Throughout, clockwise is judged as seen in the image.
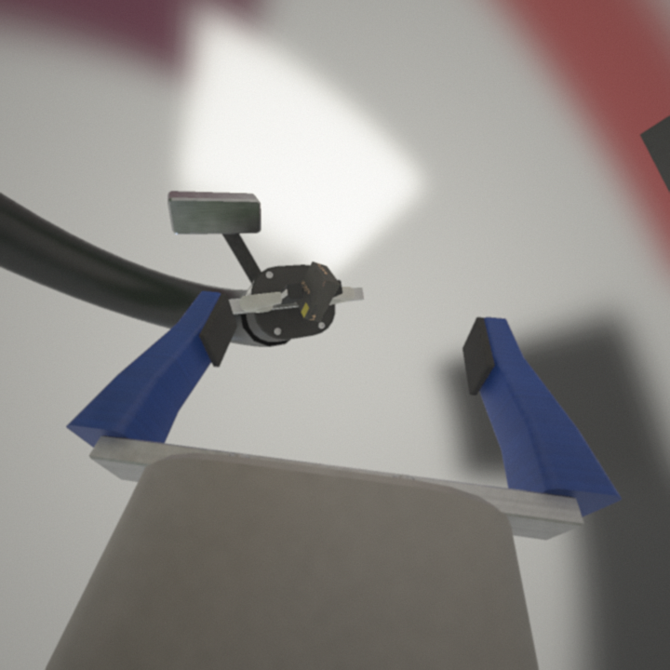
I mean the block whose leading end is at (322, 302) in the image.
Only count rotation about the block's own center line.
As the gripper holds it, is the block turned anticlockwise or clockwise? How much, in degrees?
clockwise, 20°
